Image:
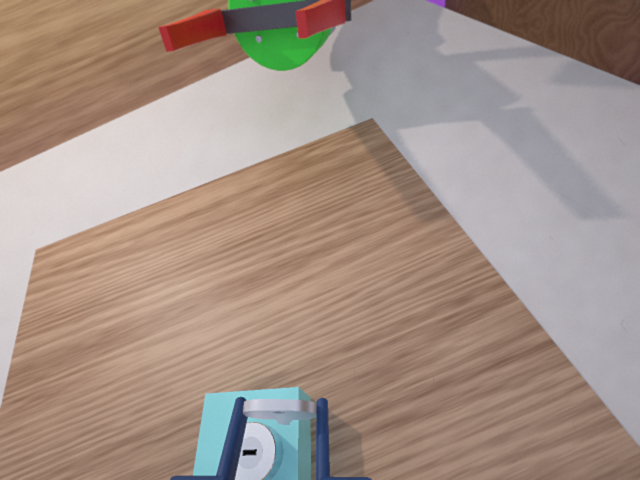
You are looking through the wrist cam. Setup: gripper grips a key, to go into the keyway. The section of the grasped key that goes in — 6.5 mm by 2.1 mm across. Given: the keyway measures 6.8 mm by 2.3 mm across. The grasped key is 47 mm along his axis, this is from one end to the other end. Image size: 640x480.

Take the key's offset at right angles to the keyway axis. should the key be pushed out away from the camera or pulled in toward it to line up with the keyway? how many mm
pushed out away from the camera, 19.4 mm

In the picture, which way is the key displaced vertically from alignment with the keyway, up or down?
Up

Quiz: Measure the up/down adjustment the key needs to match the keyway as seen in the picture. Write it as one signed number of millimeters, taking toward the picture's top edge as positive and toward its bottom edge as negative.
-14.3 mm

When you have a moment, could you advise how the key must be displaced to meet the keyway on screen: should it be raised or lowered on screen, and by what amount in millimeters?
Lowered, 14.3 mm

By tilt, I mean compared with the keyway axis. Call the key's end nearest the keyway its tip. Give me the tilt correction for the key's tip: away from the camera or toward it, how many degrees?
Toward the camera, 12°

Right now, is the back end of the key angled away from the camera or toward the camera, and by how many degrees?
Toward the camera, 12 degrees

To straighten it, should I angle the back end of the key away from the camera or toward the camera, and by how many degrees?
Away from the camera, 12 degrees
